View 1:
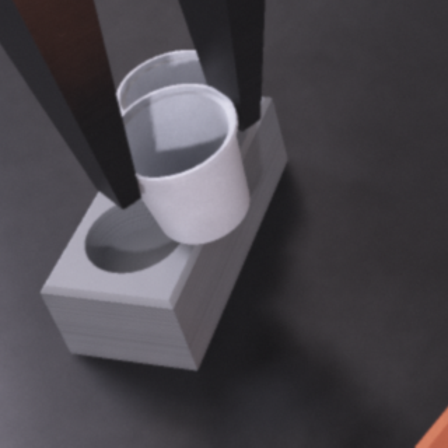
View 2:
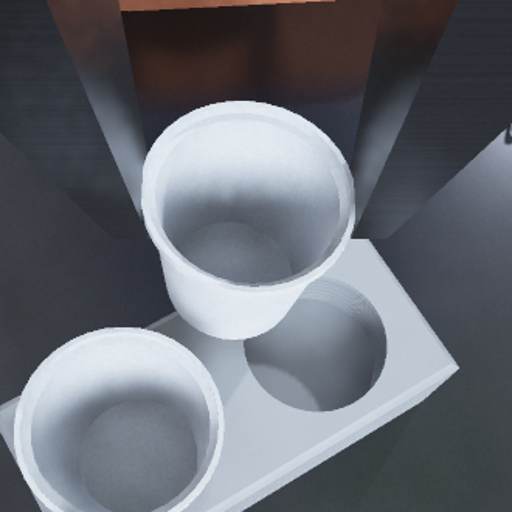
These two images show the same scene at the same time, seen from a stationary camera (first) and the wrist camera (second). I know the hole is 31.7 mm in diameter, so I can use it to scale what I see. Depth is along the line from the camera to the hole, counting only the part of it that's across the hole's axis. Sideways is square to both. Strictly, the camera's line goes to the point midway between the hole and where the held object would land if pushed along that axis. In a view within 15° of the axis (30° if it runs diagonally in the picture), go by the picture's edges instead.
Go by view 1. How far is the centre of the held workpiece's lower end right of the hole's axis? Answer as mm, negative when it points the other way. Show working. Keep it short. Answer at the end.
Leading end at (204, 207), hole at (135, 233)
Gap along the axis ≈ 4.5 mm
Pushed straight in, it lands at (207, 217)
Its miss has a component of 73.4 px right
Scale that way ≈ 3.33 px/mm
Offset = 73.4 / 3.33 = 22.0 mm
Final answer: 22.0
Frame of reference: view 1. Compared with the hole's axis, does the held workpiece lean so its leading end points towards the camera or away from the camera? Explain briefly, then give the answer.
Leading end at (204, 207)
30 mm back along its center line: (175, 140)
If it were straight, that would be at (179, 135)
The difference has a component of 3.3 px towards the camera
At about 2.23 px/mm, that's 3.3 / 2.23 = 1.5 mm
Its rear end leans asin(1.5 / 30) = 3° that way, so its leading end points away from the camera
Final answer: away
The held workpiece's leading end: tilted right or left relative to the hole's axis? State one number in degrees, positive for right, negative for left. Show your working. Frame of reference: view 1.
Leading end at (204, 207)
30 mm back along its center line: (175, 140)
If it were straight, that would be at (179, 135)
The difference has a component of 5.8 px left
At about 3.55 px/mm, that's 5.8 / 3.55 = 1.6 mm
Its rear end leans asin(1.6 / 30) = 3° that way, so its leading end points right
Final answer: 3
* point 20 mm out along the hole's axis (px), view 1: (116, 187)
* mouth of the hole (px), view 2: (315, 341)
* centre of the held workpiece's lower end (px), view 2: (231, 278)
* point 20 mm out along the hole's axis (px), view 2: (329, 307)
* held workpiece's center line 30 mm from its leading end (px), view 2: (247, 205)
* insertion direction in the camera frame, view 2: [-0.05, 0.29, 0.96]
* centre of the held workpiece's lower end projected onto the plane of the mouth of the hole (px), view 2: (231, 286)
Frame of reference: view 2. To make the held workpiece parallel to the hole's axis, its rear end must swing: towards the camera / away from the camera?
towards
